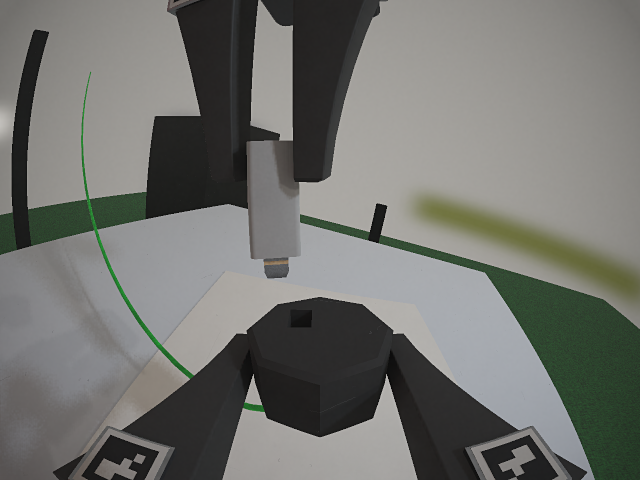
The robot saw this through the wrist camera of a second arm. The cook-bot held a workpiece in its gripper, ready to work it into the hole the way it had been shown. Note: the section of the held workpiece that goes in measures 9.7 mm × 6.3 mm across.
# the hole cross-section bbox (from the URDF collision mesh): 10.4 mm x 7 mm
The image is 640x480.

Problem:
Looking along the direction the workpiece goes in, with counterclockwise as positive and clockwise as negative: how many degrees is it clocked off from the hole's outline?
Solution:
12°
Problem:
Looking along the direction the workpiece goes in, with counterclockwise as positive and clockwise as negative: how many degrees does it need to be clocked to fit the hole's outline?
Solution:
-12°
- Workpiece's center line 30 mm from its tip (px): (271, 162)
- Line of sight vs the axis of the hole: 59°
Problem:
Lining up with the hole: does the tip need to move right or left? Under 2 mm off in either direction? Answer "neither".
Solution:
Right
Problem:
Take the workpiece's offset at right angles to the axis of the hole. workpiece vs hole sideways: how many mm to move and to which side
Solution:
6.4 mm, right
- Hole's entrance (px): (300, 318)
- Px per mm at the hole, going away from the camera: 1.7
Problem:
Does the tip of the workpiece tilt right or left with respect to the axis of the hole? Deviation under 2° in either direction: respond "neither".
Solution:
neither
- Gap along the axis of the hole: 15.4 mm
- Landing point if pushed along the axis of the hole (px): (279, 320)
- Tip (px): (275, 273)
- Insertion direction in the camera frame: [0.00, 0.96, 0.27]
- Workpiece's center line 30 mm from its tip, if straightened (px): (271, 162)
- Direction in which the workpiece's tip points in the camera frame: [0.00, 0.97, 0.24]
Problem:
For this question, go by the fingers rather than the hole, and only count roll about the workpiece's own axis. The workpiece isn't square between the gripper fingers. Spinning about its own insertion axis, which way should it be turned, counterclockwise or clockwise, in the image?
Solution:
clockwise
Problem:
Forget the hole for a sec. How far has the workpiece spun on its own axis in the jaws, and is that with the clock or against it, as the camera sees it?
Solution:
25 degrees against the clock
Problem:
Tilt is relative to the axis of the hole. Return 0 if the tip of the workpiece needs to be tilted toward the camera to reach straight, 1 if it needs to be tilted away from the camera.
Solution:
1
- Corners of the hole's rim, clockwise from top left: (290, 309), (312, 309), (311, 327), (287, 327)
